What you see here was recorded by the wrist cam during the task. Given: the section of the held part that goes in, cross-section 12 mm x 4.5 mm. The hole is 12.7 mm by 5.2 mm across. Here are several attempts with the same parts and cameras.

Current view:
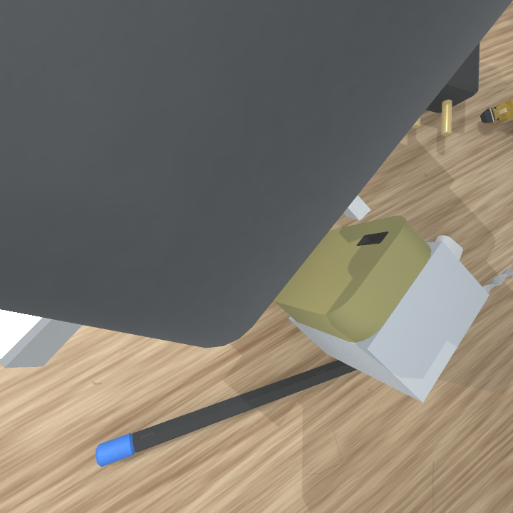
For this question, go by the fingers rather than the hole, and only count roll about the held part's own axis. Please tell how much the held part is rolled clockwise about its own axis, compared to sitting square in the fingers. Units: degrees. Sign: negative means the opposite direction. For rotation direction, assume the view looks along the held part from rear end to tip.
21

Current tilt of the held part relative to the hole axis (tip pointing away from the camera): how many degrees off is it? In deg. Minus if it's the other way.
2

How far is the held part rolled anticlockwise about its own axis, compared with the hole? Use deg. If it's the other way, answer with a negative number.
-21

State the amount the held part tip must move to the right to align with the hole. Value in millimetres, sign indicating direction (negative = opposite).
-2.2

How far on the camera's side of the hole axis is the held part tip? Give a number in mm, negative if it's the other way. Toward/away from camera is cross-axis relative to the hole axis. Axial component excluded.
3.8

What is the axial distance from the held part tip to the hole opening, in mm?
11.0 mm

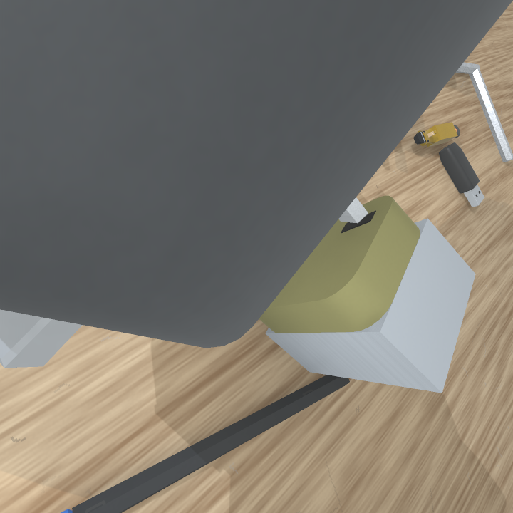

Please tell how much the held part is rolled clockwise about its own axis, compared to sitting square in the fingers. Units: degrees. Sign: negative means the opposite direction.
14

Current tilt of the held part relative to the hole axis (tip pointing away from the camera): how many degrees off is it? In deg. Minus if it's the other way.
-2

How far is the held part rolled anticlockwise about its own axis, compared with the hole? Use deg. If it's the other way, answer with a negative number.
-29

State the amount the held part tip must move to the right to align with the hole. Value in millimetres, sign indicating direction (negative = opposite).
-0.1

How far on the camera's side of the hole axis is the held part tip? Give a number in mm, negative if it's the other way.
-0.1

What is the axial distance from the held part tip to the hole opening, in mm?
1.8 mm

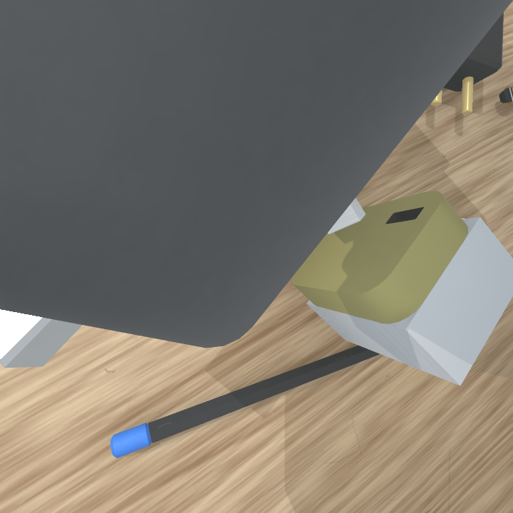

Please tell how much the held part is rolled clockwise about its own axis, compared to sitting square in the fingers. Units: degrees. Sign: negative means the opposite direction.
-23

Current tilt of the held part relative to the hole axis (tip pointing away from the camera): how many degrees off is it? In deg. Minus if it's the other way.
-10

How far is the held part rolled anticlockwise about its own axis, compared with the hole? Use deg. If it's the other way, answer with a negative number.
23

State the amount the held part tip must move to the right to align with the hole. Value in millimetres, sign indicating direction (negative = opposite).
13.9

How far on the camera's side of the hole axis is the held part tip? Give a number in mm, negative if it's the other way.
6.0

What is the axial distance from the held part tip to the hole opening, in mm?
11.9 mm

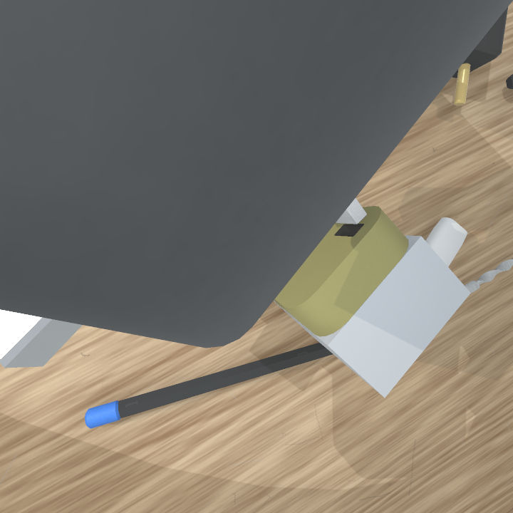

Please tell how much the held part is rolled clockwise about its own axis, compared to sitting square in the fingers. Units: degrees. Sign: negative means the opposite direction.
8

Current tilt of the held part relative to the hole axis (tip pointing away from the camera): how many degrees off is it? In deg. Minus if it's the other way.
2

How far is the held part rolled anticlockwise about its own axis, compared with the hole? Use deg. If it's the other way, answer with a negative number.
1

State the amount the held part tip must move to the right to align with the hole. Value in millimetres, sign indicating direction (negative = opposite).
-2.8

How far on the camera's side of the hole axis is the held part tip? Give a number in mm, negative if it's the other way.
-1.1

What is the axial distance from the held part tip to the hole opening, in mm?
1.6 mm
